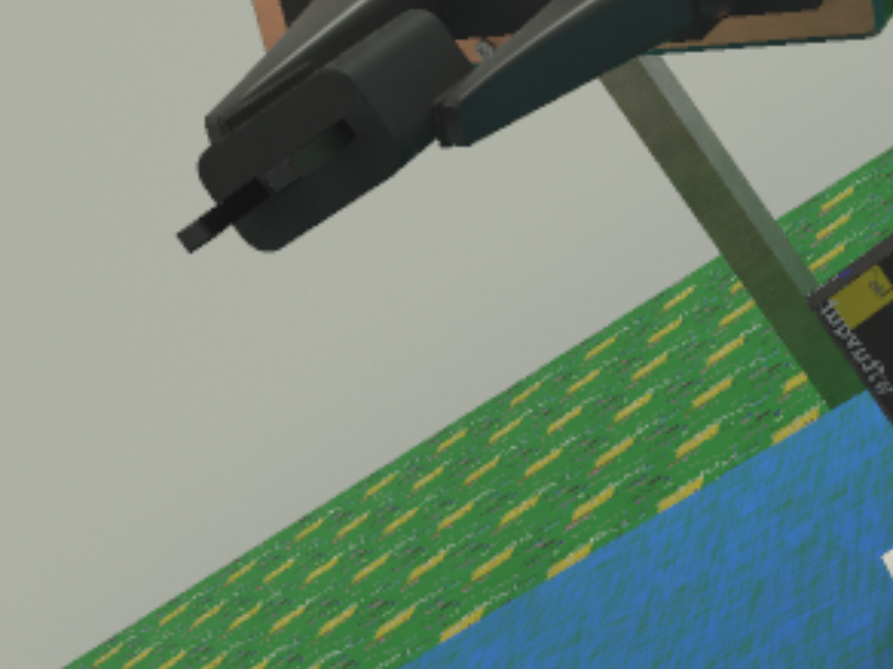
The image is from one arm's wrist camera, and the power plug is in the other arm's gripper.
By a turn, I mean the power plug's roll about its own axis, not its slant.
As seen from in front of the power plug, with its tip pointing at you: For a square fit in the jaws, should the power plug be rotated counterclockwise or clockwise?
Clockwise
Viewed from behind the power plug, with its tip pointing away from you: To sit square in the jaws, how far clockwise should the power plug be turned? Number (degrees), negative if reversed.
-26
